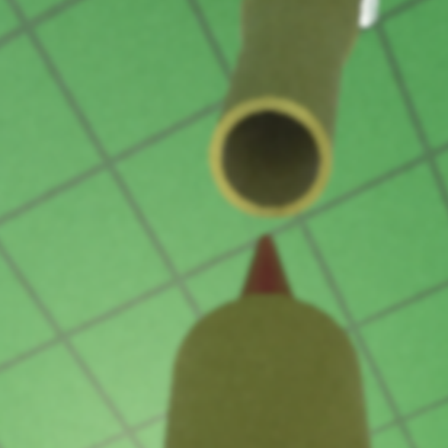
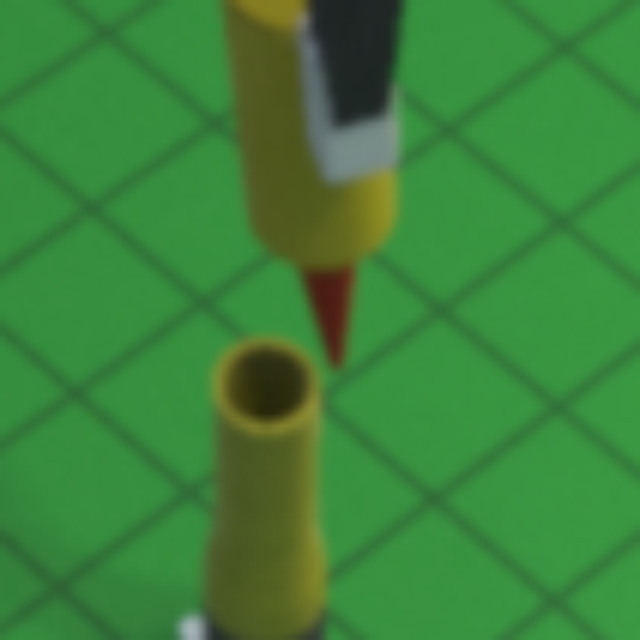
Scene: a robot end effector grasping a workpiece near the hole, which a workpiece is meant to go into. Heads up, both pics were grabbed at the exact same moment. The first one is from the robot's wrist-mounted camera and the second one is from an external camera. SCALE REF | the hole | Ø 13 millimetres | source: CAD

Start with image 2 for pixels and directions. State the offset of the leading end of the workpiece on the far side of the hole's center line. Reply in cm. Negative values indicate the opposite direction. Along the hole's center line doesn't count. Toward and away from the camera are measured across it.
0.3
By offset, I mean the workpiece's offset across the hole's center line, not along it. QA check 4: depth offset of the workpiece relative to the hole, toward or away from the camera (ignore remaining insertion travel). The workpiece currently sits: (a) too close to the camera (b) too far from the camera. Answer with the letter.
b
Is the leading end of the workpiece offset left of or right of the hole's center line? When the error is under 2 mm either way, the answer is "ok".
right
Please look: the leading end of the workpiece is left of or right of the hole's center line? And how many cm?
right, 1.0 cm
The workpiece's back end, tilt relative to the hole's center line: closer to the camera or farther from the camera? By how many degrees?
farther, 4°
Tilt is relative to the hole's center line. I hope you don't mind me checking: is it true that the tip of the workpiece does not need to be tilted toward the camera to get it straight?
Yes
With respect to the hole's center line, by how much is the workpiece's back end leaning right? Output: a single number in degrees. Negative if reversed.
-5
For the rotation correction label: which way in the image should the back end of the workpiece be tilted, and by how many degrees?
Right, 5°
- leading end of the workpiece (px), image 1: (266, 242)
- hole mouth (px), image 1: (270, 160)
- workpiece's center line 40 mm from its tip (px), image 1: (266, 396)
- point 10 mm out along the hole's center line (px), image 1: (263, 194)
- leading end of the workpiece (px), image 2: (336, 365)
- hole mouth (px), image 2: (266, 384)
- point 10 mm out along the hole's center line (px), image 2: (267, 348)
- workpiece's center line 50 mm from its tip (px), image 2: (315, 146)
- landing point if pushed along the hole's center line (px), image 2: (336, 370)
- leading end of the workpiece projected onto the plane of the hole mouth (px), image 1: (266, 237)
